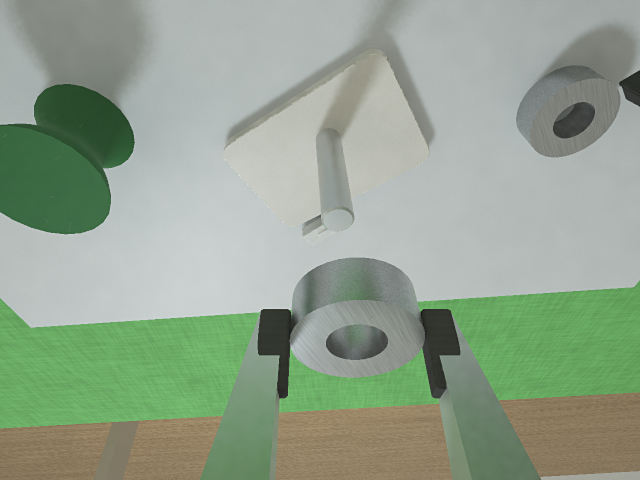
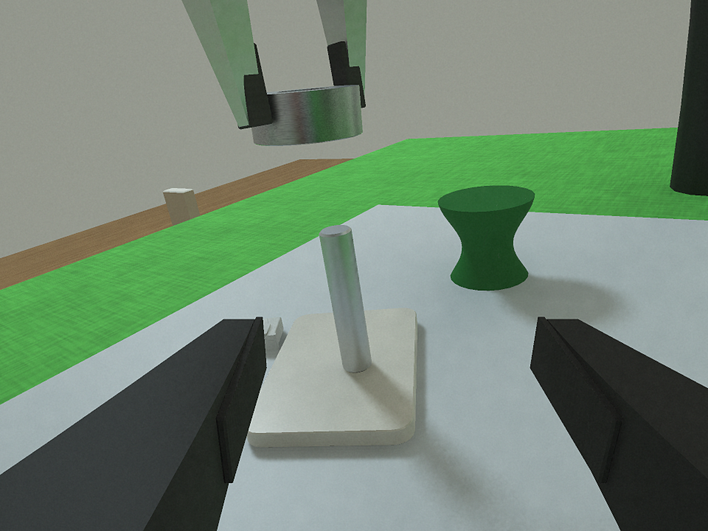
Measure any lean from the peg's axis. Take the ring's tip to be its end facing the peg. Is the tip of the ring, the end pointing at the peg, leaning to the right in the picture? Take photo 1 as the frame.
Yes
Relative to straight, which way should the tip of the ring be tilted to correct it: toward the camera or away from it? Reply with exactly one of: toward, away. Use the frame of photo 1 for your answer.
toward
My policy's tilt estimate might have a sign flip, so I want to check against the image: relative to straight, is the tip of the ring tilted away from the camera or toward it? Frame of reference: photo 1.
The tip is tilted away from the camera.
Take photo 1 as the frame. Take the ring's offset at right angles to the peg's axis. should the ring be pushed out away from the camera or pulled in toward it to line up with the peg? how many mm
pulled in toward the camera, 4 mm
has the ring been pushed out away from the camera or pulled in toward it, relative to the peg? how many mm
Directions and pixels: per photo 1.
pushed out away from the camera, 4 mm
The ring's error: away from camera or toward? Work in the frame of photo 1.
Away from the camera.
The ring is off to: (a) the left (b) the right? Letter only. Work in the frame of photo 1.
b
